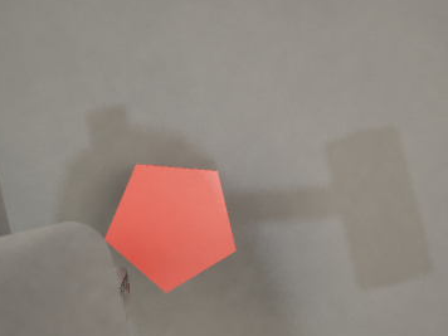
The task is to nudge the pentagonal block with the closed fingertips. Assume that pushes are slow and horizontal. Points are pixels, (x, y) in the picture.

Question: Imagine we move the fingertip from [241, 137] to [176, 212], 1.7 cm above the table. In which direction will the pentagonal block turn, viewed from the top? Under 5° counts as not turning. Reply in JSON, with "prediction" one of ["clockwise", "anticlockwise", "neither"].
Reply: {"prediction": "neither"}
